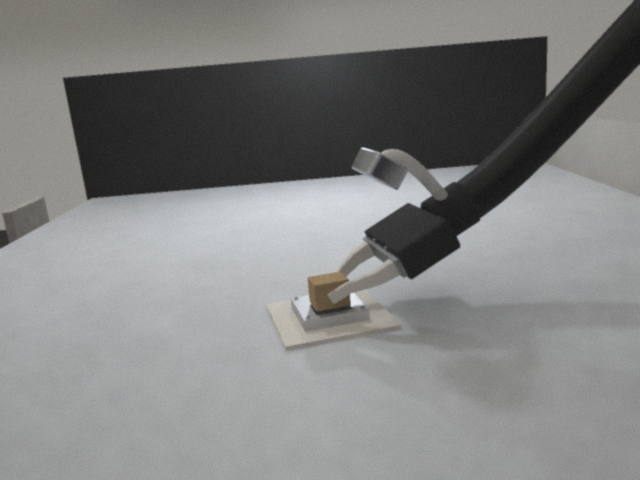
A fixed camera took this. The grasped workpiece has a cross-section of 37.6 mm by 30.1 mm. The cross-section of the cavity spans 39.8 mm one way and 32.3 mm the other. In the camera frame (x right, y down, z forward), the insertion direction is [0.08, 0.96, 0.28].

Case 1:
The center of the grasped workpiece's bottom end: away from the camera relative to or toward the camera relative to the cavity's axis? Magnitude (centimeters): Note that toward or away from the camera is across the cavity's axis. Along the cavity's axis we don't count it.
Can't tell exactly from this view: probably between 0.50 cm toward and 0.70 cm away. I'd look again from closer, or from another side.
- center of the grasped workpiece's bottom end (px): (330, 303)
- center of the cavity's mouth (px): (330, 306)
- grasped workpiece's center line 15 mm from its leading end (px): (328, 290)
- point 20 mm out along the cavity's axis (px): (329, 289)
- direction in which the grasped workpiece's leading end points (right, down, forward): [0.08, 0.96, 0.28]
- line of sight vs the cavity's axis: 68°
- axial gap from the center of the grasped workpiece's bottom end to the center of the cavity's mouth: 0.23 cm
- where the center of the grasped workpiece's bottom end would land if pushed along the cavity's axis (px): (330, 305)
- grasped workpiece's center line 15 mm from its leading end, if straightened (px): (328, 290)
